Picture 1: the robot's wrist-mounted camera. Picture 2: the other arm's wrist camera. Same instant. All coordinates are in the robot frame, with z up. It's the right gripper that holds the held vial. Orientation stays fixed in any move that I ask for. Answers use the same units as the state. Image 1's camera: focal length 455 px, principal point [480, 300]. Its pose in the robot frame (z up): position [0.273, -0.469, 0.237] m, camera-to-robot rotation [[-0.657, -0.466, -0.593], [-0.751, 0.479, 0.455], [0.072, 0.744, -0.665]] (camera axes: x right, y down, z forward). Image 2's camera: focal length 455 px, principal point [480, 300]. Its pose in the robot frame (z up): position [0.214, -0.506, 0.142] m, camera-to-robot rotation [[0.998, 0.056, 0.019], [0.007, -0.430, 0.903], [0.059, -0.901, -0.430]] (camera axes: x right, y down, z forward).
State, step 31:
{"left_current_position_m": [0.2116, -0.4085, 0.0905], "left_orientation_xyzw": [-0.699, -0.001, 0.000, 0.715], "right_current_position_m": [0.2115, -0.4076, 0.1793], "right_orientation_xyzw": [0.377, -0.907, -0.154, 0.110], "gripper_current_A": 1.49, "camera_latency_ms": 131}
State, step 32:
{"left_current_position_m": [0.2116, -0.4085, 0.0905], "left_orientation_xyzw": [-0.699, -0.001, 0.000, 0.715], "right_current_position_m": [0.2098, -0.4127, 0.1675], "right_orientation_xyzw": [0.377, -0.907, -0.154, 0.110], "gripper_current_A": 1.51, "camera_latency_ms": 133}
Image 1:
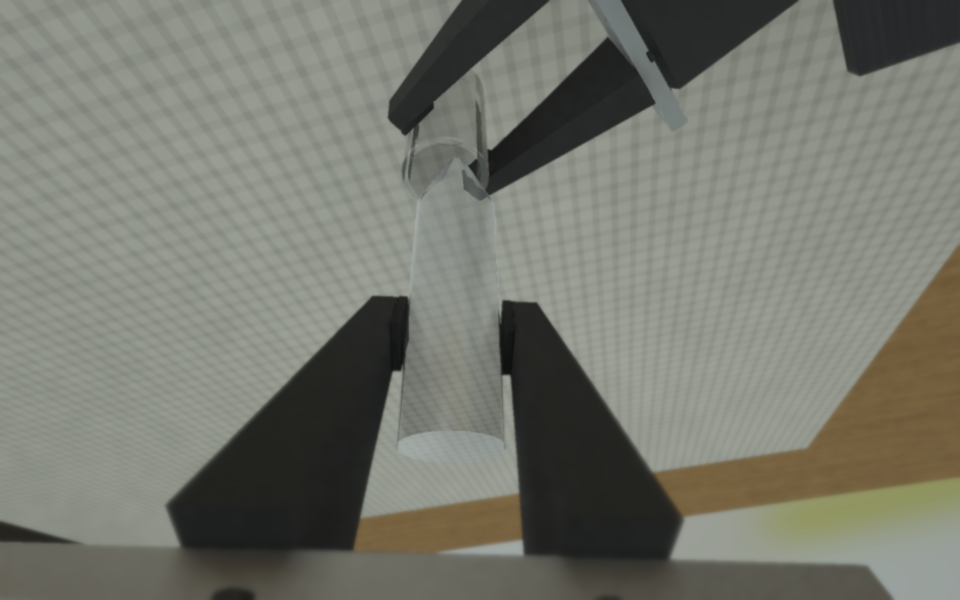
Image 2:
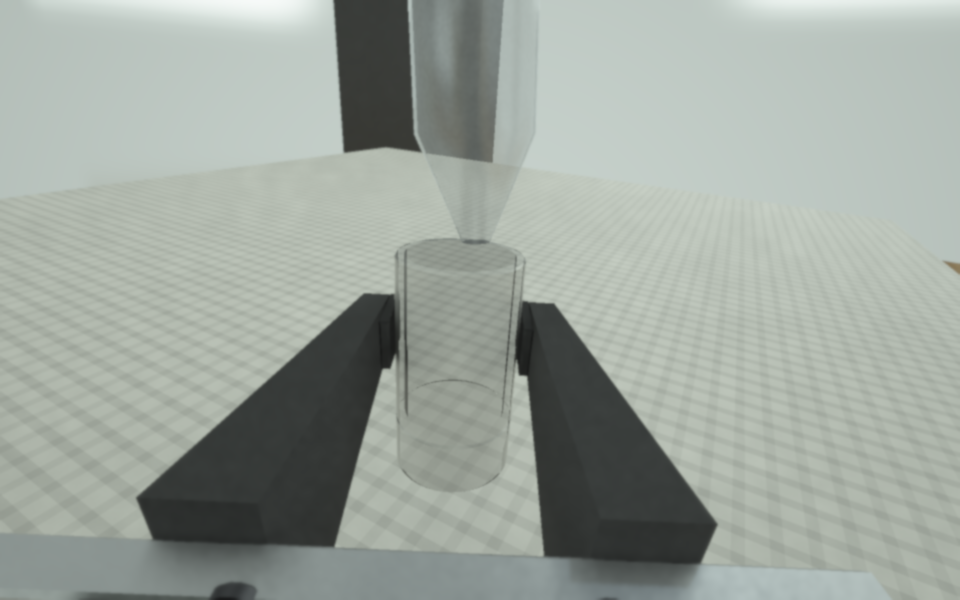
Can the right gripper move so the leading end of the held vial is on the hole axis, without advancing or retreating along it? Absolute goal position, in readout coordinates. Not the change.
[0.2067, -0.4046, 0.1669]
